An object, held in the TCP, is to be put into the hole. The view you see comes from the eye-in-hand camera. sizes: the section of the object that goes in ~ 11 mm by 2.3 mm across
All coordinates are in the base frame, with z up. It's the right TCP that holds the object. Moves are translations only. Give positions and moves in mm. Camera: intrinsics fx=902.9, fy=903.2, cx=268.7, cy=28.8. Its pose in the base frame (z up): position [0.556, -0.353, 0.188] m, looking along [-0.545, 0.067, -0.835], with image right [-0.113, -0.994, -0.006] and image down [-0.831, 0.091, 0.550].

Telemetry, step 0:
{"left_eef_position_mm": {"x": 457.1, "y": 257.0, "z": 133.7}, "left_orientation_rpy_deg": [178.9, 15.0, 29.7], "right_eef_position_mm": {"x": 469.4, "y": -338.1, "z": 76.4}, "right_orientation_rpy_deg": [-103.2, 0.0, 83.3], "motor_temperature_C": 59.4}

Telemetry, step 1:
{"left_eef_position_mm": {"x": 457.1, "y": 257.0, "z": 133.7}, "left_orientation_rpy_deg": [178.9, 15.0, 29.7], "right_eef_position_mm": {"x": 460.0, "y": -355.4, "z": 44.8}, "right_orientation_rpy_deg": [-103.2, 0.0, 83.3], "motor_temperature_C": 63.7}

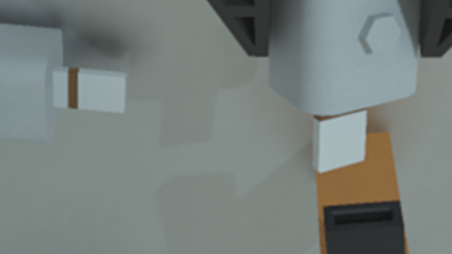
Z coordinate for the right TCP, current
44.8 mm
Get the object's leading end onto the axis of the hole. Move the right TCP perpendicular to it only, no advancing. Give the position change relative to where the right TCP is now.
{"x": 0.0, "y": -3.9, "z": 4.8}
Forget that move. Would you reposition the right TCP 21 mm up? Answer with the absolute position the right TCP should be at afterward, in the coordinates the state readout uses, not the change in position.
{"x": 460.0, "y": -355.4, "z": 65.8}
